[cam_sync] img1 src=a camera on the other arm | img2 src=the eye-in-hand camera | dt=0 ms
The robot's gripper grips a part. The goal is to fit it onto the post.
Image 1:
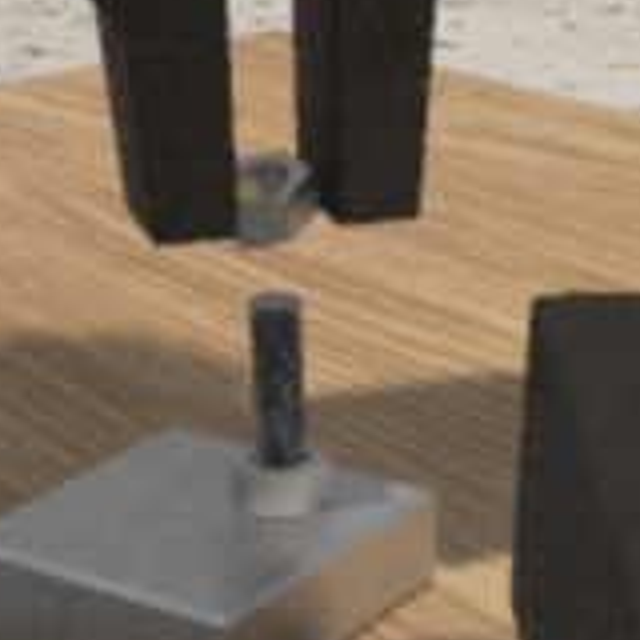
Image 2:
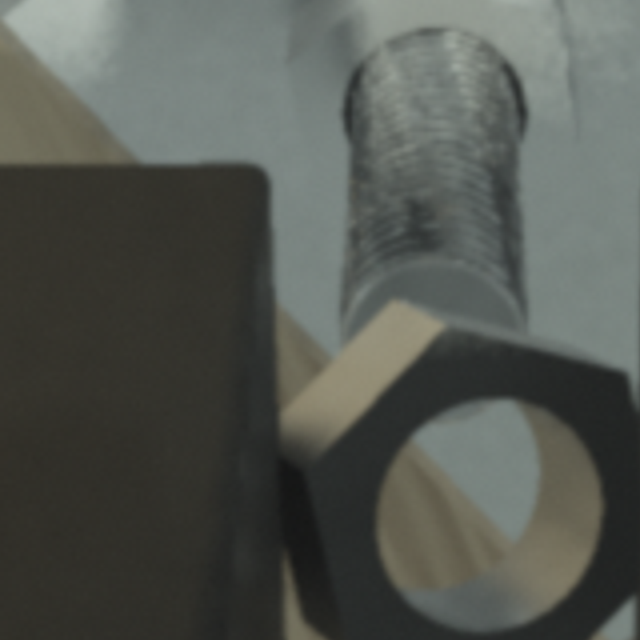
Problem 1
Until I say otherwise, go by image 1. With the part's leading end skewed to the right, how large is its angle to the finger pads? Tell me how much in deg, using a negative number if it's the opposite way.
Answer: 18
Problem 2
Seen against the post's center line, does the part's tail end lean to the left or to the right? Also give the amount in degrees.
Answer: left, 14°
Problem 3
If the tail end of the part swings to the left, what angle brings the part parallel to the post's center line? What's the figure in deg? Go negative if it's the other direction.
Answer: -14
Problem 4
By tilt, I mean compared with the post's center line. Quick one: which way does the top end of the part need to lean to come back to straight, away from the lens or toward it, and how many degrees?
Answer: Away from the lens, 21°
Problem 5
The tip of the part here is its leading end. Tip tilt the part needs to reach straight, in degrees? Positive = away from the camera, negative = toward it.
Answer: -21°
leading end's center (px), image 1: (271, 219)
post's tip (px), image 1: (274, 299)
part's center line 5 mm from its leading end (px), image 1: (258, 182)
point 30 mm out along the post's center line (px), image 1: (264, 15)
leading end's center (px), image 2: (432, 480)
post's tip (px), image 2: (433, 344)
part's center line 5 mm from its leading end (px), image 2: (489, 515)
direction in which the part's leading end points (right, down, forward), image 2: [-0.29, -0.19, 0.94]
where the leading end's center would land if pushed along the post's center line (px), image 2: (433, 343)
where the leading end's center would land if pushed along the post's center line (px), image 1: (274, 299)
